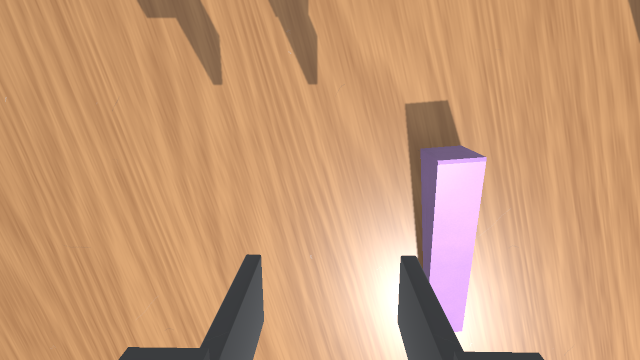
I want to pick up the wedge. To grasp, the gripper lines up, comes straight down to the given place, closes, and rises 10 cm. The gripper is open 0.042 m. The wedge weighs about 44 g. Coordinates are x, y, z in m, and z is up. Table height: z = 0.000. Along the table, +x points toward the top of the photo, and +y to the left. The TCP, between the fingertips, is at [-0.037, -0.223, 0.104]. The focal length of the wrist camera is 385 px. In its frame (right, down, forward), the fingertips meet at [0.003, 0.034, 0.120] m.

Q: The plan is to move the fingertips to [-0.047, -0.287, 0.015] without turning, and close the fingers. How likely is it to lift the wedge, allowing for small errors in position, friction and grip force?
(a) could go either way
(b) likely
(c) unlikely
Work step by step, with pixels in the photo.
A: Open fingertips: [409, 222] and [489, 222]
Their height above the table: 0.015 m
Way in: clear.
The fingers overlap it by 0.013 m from their tips.
Width at the pads: 0.023 m
Once gripped, the pads press on it head-on.
Weight: about 44 g
Center of mass: [447, 225], 0.003 m horizontally from the middle of where it's gripped
The pads can hold that.
Answer: b

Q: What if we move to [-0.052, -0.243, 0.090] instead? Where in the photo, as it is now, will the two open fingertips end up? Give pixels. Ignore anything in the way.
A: [325, 306] and [445, 307]

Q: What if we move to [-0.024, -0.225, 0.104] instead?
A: [267, 248] and [406, 249]

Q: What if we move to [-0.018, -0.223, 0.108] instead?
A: [258, 233] and [404, 234]

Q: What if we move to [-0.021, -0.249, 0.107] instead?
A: [347, 245] and [493, 246]

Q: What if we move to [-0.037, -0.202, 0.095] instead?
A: [204, 273] and [329, 274]

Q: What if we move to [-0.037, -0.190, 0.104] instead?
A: [156, 286] and [289, 287]

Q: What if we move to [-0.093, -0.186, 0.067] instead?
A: [196, 358] and [291, 359]
